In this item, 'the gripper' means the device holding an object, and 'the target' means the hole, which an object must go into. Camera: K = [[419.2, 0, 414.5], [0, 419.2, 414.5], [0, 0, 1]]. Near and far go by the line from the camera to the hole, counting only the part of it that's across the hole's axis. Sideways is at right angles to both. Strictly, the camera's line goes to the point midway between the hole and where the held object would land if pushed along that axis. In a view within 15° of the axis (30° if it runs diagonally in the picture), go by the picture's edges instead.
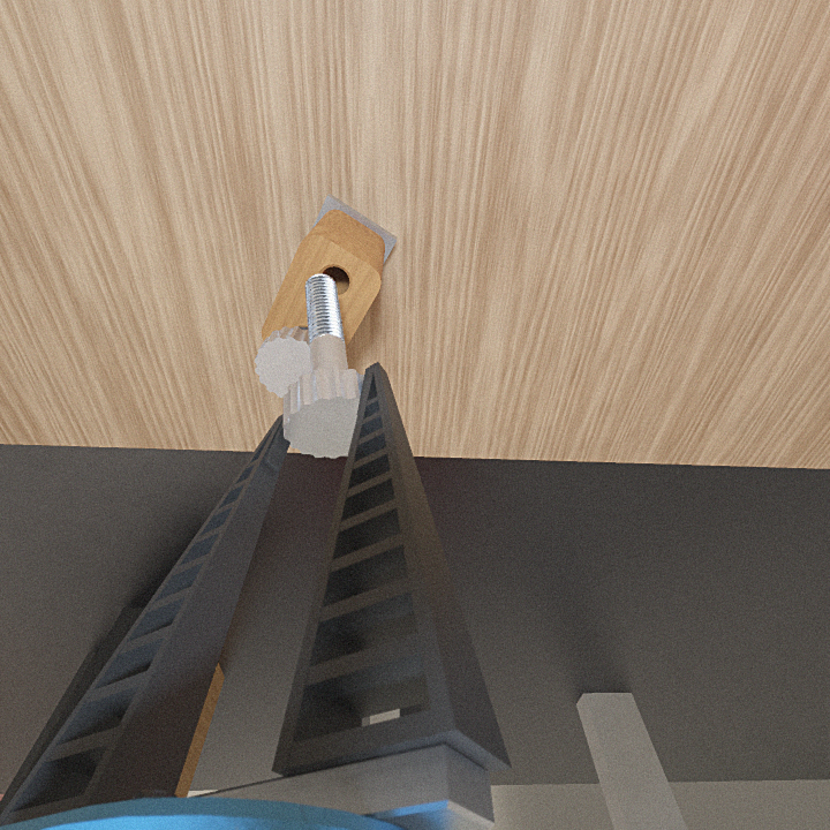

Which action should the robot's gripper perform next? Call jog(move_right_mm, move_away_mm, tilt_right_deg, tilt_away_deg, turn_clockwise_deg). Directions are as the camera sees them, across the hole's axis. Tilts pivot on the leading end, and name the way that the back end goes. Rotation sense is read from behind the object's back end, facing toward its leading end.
jog(5.5, 2.3, -17, -10, 0)

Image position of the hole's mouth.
(334, 282)

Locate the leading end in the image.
(320, 286)

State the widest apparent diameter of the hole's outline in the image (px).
30

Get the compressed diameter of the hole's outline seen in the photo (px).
27

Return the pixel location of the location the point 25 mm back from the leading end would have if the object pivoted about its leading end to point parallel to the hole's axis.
(312, 303)

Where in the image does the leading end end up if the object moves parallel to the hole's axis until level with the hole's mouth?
(327, 273)
